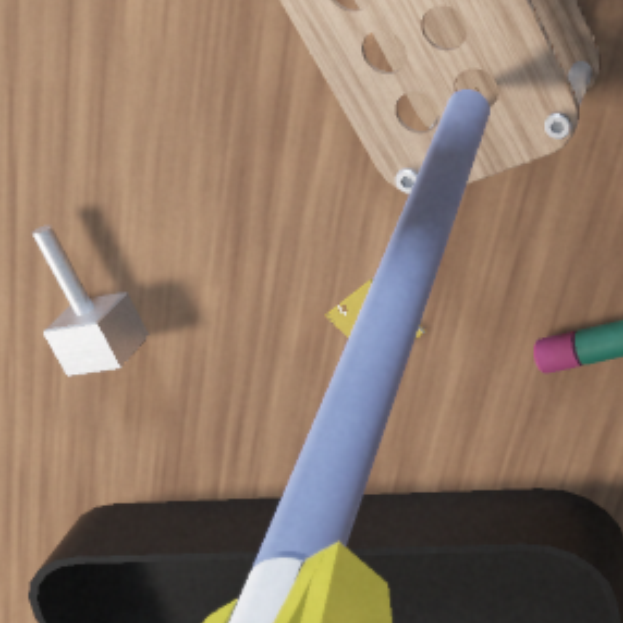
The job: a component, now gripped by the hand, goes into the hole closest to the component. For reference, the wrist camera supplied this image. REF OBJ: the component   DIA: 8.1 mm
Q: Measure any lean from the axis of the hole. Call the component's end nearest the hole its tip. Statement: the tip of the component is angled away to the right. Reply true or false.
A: false

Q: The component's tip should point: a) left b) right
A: b

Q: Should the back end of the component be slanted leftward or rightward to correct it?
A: It should be slanted leftward.

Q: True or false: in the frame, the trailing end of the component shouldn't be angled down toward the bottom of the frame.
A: True

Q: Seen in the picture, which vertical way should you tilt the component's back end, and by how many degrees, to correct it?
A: Up, 2°

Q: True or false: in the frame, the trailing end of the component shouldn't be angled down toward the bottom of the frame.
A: True
